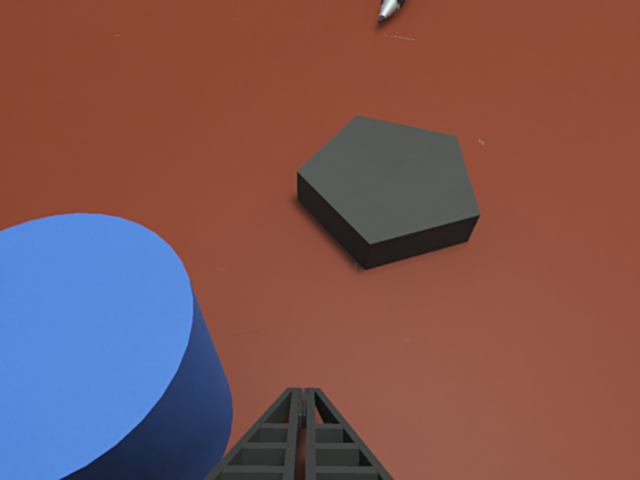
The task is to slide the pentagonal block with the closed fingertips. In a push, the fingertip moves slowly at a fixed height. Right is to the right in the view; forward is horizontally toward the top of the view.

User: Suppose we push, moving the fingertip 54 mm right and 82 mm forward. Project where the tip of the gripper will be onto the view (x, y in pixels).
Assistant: (439, 196)

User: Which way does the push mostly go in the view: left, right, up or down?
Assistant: up

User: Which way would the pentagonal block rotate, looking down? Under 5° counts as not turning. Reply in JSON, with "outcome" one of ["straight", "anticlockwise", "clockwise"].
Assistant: {"outcome": "anticlockwise"}

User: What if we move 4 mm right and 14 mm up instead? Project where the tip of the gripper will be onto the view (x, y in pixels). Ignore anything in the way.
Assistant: (316, 377)

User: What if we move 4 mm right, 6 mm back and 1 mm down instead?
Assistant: (315, 414)

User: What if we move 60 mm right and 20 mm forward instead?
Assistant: (484, 335)

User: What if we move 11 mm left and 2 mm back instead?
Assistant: (265, 400)
